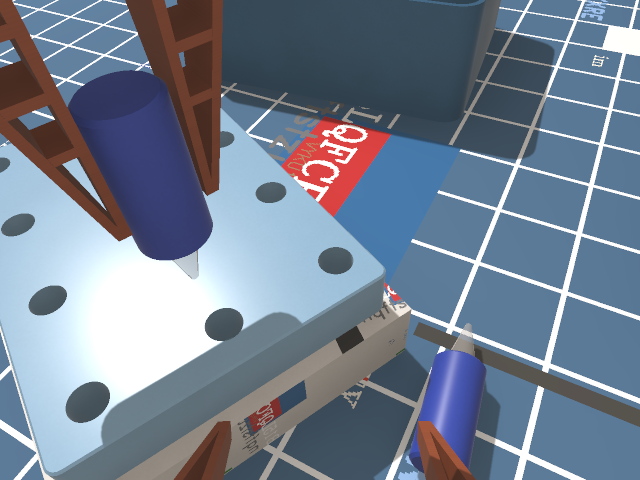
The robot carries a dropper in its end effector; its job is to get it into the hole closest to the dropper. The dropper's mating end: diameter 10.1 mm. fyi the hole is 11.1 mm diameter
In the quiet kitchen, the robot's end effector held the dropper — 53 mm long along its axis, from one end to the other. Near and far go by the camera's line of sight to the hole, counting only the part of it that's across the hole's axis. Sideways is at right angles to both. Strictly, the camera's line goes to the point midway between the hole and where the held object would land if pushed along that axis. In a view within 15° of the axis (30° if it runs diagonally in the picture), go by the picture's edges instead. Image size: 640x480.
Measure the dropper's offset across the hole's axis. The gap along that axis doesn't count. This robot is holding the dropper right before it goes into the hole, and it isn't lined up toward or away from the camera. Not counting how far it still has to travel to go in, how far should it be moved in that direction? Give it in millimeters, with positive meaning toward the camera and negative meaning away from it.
+3 mm
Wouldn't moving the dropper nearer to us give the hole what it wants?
Yes
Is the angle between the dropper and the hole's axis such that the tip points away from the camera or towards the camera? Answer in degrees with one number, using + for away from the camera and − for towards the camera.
0
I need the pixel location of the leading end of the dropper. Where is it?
(194, 276)
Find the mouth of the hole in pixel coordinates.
(224, 324)
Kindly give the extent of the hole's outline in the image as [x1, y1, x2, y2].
[204, 307, 243, 341]
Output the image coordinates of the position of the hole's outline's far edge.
(218, 309)
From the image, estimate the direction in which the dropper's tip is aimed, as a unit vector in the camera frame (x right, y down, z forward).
[0.07, 0.66, 0.75]
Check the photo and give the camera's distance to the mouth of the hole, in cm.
14.6 cm
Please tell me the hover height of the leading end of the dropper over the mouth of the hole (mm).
21 mm
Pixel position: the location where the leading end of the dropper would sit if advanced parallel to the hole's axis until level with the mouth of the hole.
(211, 320)
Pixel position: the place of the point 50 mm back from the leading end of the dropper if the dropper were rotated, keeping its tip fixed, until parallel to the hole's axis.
(131, 106)
